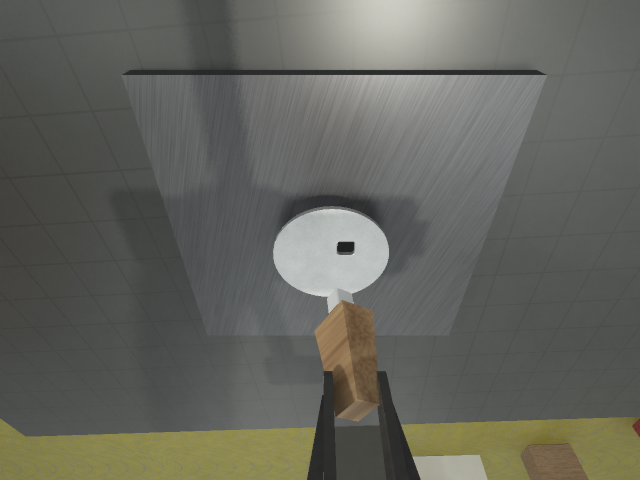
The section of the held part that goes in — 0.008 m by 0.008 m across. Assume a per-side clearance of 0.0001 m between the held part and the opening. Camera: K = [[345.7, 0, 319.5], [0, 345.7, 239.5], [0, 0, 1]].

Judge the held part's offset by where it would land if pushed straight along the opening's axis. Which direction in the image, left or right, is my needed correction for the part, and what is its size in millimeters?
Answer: Right, 4.4 mm
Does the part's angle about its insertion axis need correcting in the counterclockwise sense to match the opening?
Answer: Yes.
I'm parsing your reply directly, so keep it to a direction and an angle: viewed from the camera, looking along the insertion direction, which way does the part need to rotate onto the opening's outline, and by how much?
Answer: counterclockwise 30°
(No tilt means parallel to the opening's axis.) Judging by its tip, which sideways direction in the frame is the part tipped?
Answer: Left
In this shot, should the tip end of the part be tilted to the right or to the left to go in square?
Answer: It should be tilted to the right.
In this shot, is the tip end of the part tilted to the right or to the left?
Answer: It's tilted to the left.
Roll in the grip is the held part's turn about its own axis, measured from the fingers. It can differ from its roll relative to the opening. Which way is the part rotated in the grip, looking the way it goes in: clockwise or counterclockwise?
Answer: clockwise
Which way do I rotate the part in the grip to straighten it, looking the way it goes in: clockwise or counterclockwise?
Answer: counterclockwise
